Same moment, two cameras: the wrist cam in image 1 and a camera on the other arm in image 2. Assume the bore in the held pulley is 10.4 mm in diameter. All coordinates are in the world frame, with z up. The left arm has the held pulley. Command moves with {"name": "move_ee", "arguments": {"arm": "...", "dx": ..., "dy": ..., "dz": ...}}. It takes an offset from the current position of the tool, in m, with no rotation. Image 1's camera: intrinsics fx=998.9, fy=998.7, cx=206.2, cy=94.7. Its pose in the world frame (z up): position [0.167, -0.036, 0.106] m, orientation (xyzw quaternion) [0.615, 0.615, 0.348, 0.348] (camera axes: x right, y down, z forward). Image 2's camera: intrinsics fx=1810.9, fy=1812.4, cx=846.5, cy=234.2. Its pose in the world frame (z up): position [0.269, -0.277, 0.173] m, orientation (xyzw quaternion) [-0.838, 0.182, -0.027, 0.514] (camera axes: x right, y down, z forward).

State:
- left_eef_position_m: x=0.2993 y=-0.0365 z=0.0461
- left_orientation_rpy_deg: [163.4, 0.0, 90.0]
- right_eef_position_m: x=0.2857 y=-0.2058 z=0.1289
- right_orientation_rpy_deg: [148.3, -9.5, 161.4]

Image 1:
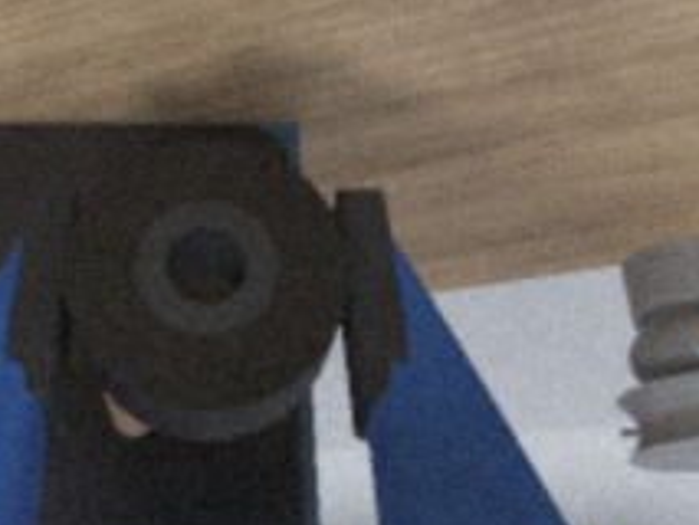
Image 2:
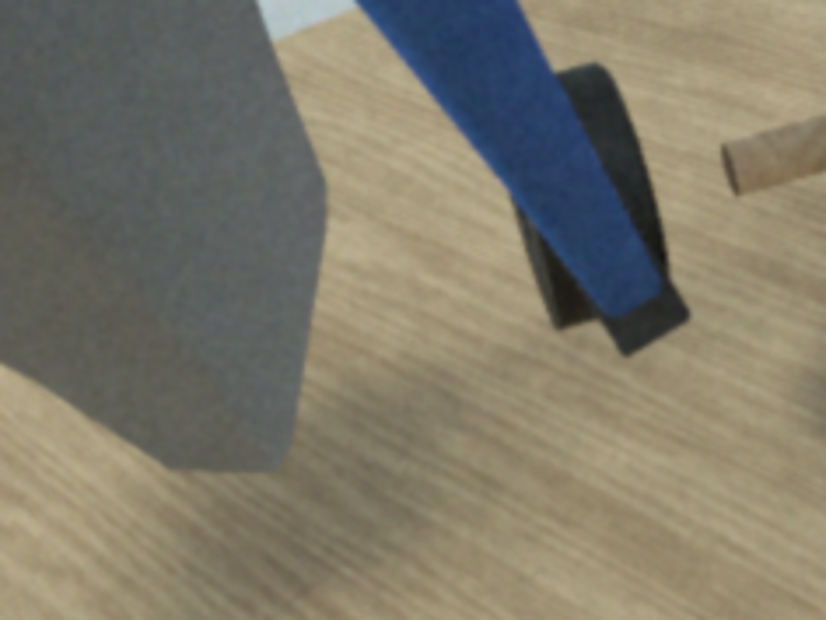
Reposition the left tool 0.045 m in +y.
{"name": "move_ee", "arguments": {"arm": "left", "dx": 0.0000, "dy": 0.0450, "dz": 0.0000}}
